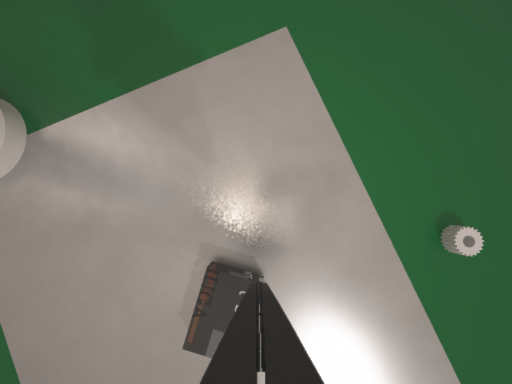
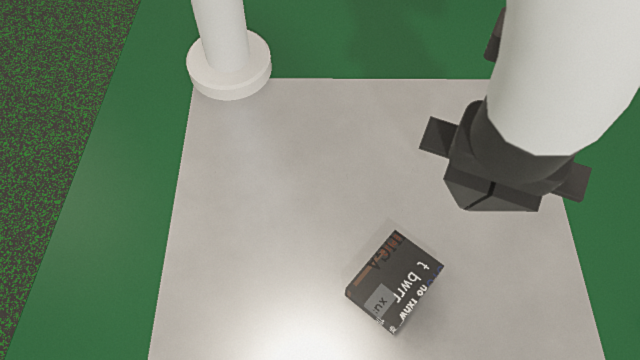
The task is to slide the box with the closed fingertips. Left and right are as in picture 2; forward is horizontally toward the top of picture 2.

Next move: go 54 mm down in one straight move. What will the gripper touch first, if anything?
Nothing
